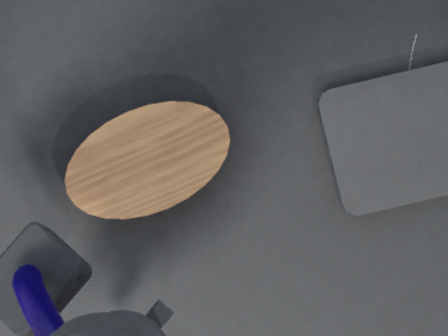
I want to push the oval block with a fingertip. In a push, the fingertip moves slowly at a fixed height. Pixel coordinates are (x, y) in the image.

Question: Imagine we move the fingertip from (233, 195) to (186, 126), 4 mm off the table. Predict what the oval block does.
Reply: It slides, and turns counterclockwise by about 30° (seen from above).
